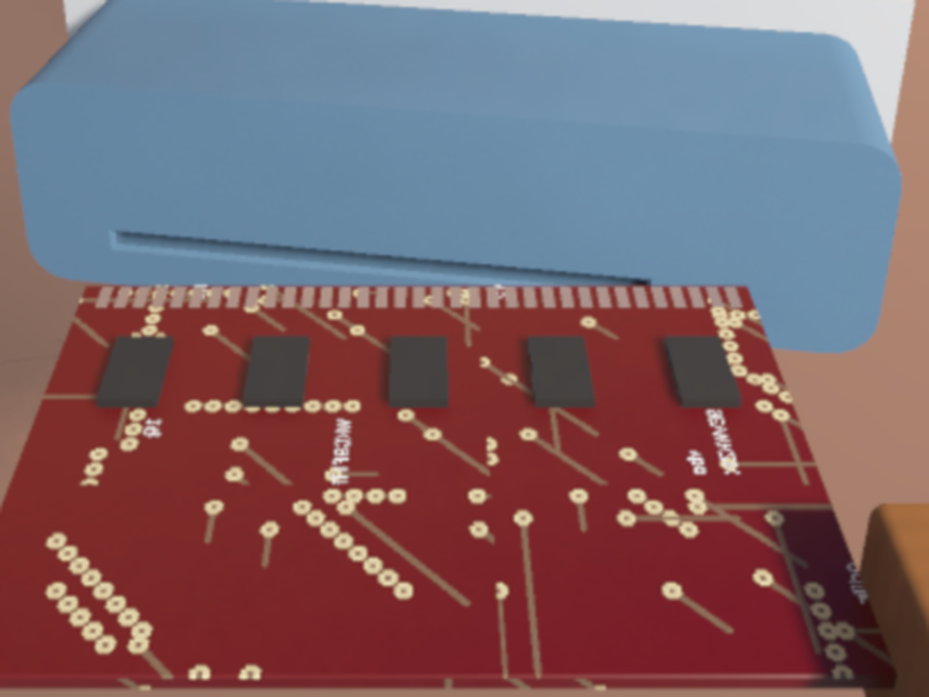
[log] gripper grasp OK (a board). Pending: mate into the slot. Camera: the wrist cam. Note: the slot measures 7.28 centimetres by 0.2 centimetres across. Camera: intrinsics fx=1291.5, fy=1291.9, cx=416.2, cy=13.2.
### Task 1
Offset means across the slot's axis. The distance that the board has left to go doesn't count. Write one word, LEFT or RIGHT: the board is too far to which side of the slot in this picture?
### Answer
RIGHT

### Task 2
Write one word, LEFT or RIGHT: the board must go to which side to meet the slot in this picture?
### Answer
LEFT

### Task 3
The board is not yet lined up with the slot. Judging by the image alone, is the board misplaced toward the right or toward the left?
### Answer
Toward the right

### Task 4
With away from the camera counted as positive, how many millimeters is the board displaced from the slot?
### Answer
-18 mm

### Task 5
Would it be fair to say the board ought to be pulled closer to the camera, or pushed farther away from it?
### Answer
pushed

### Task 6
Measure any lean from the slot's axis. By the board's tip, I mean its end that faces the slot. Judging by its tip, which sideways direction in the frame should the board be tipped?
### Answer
Right

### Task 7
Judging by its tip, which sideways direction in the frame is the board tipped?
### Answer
Left

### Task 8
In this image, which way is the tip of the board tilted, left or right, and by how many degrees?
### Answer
Left, 9 degrees
